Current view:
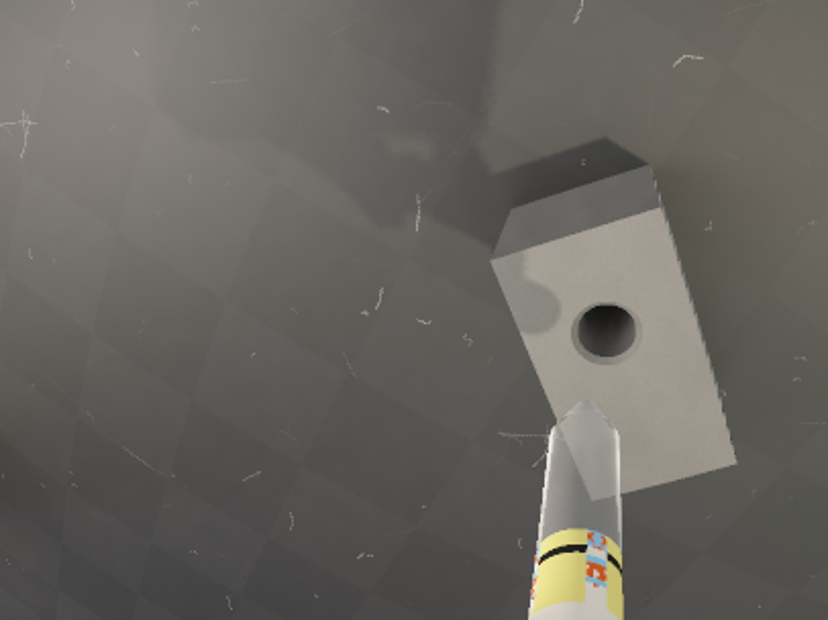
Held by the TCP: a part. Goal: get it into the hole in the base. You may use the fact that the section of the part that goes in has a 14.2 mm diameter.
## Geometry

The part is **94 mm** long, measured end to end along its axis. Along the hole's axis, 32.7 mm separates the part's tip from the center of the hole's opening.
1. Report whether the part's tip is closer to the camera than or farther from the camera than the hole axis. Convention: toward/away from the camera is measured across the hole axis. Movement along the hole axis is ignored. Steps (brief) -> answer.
Tip at [585, 406], hole at [606, 334]
Gap along the axis ≈ 32.7 mm
Pushed straight in, it lands at [589, 337]
Its miss has a component of 3.8 px farther from the camera
Scale that way ≈ 3.43 px/mm
Offset = 3.8 / 3.43 = 1.1 mm
=> farther

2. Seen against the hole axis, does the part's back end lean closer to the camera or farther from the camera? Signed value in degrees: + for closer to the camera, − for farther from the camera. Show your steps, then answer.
If it were straight, the part would be seen about 33° from end-on
It's seen about 34° from end-on
Its back end leans 34 - 33 = 1° farther from the camera, so its tip points closer to the camera
=> -1
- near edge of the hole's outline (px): [607, 307]
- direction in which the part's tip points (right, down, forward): [0.05, -0.39, 0.92]
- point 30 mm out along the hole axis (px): [606, 396]
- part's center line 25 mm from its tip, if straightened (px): [582, 477]
